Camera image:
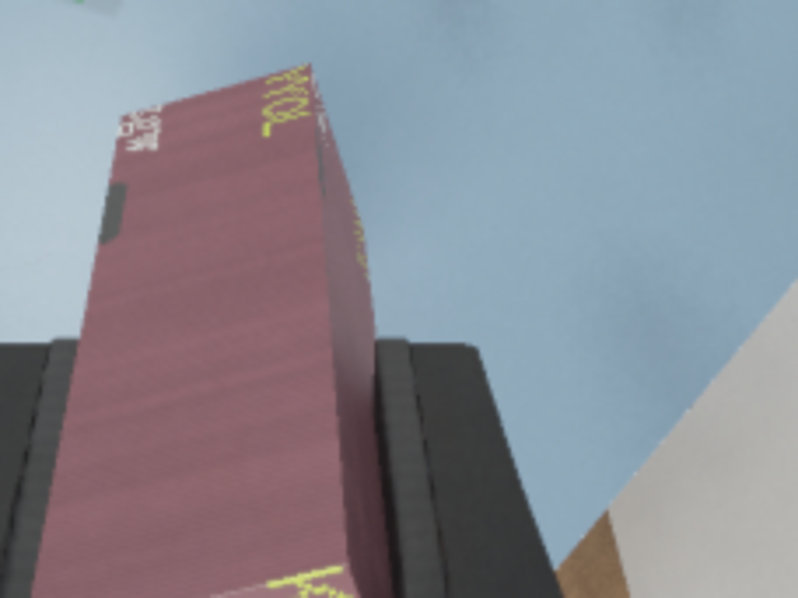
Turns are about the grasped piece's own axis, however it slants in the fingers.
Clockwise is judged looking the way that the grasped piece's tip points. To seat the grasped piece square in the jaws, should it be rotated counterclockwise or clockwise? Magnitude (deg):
clockwise, 17.0°
